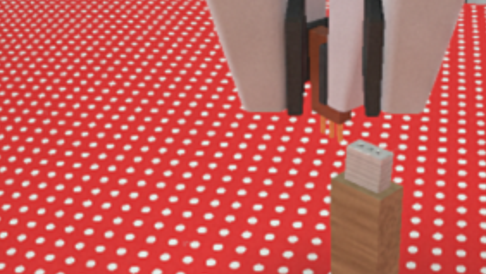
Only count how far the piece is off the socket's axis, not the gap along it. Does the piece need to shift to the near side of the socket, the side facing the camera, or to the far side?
far

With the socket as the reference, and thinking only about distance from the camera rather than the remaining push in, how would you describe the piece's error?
Closer to the camera than the target

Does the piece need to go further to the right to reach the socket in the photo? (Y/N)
Y

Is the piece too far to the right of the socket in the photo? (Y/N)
N
